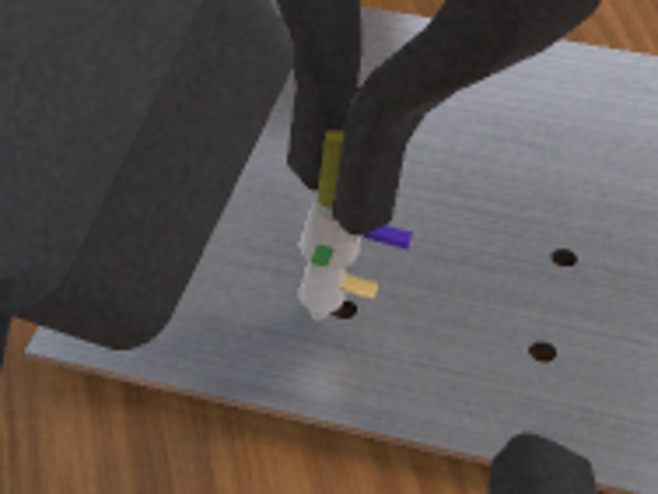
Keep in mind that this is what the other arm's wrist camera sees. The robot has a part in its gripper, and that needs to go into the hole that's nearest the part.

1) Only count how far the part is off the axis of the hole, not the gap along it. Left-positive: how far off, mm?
4.1 mm

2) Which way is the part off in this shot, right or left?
It's off to the left.

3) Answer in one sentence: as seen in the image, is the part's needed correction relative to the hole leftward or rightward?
Its needed correction is rightward.

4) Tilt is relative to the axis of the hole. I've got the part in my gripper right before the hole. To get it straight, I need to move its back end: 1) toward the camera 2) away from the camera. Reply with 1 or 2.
2

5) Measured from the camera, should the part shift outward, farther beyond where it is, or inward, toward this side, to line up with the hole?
Outward

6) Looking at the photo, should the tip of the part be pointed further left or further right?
It should be pointed further right.

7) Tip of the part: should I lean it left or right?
Right.
